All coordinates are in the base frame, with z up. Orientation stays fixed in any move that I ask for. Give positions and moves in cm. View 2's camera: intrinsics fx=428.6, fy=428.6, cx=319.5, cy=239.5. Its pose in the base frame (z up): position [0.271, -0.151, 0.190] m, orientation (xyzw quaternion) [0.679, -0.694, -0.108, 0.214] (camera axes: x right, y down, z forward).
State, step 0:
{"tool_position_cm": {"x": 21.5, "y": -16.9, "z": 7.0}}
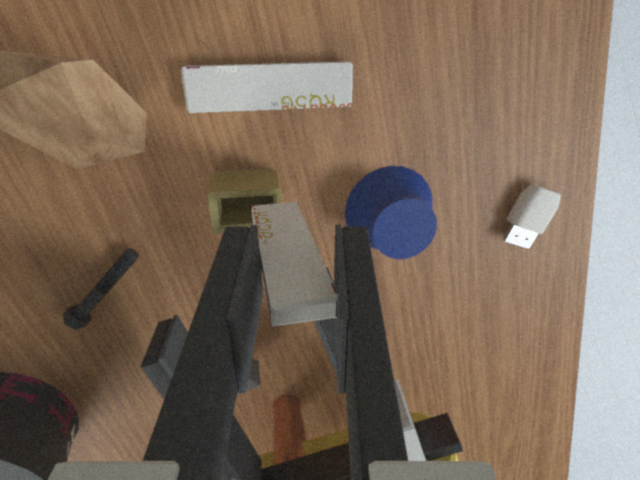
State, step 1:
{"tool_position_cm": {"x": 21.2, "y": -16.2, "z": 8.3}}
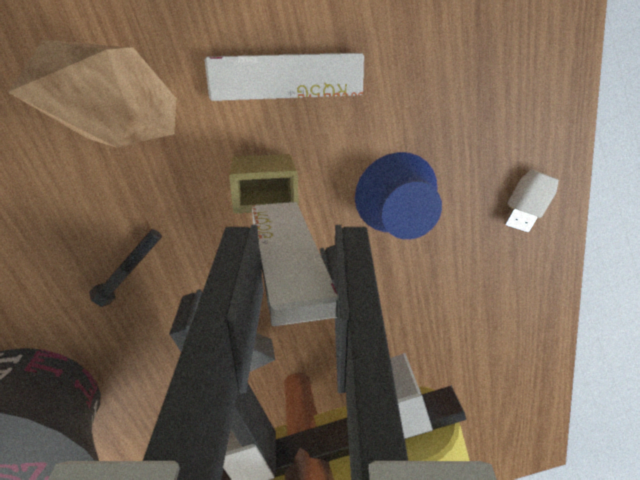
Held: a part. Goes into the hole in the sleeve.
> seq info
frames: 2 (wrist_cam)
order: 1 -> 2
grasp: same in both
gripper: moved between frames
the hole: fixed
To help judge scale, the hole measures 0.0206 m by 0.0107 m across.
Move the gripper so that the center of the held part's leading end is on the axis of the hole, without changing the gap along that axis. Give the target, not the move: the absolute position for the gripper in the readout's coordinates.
{"x": 21.2, "y": -15.9, "z": 8.3}
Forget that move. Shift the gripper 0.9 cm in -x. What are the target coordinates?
{"x": 20.3, "y": -16.2, "z": 8.3}
